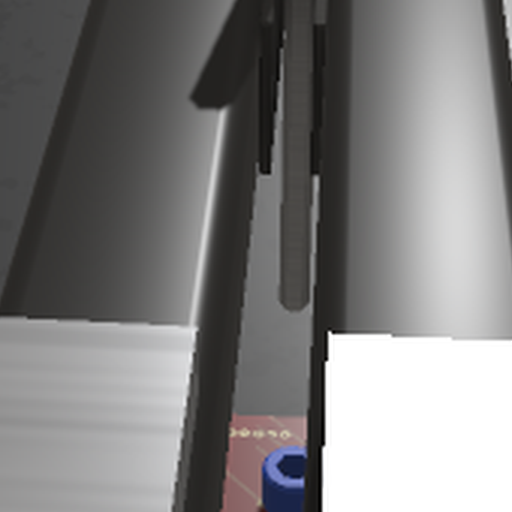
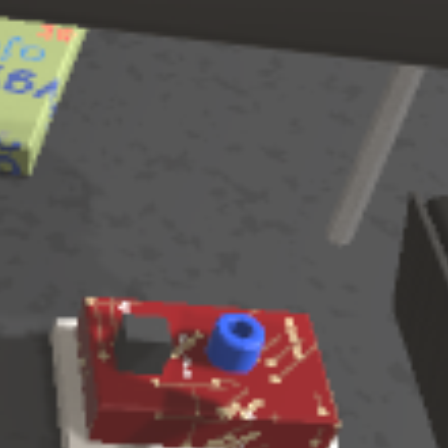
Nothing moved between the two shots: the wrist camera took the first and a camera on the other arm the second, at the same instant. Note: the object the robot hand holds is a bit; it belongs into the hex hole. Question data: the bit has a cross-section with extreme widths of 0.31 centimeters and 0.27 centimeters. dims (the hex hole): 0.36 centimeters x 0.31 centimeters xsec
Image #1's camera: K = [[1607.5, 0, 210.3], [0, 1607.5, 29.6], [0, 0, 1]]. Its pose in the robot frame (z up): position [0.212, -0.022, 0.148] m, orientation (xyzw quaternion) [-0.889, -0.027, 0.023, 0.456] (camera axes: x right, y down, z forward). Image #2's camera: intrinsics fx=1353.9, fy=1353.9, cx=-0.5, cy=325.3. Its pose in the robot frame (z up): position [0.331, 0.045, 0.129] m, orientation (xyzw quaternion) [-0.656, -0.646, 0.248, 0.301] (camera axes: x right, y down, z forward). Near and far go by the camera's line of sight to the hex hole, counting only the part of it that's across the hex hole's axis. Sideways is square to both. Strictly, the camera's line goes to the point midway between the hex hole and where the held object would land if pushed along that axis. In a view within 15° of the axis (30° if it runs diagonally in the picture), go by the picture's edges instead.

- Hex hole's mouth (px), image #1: (293, 466)
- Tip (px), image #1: (294, 303)
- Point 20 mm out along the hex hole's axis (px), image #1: (296, 319)
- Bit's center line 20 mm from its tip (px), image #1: (298, 144)
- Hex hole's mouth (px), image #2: (240, 328)
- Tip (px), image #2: (337, 238)
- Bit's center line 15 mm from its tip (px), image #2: (380, 135)
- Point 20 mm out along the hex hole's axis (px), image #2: (287, 205)
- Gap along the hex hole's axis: 15.5 mm
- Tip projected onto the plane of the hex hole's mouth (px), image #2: (298, 331)
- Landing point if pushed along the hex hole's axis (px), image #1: (292, 413)
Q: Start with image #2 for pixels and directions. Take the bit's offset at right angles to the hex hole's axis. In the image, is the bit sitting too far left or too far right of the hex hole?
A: Right
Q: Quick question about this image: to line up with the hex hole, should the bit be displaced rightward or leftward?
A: It should be displaced leftward.
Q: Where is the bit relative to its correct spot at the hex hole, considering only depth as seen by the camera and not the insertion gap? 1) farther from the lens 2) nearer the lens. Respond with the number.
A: 1
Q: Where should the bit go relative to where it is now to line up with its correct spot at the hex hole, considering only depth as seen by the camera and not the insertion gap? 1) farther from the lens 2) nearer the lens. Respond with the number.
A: 2
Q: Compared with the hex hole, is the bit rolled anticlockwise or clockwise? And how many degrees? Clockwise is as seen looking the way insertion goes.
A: Unclear from this view: somewhere between 6° clockwise and 24° anticlockwise. I'd look again from closer, or from another side.
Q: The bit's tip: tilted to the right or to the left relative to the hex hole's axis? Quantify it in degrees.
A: 0°
